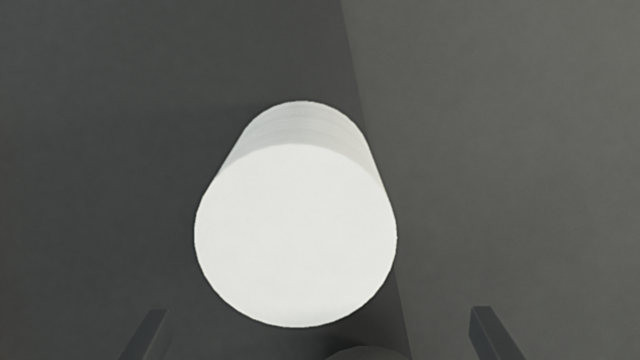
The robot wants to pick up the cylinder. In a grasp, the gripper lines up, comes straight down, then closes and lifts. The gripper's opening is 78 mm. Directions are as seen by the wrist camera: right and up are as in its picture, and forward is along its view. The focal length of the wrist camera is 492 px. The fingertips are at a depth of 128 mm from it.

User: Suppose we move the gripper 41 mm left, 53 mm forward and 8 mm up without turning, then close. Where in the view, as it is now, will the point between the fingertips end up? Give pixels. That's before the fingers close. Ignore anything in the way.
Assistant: (209, 260)

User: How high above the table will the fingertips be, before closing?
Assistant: 15 mm

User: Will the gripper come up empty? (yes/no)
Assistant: yes
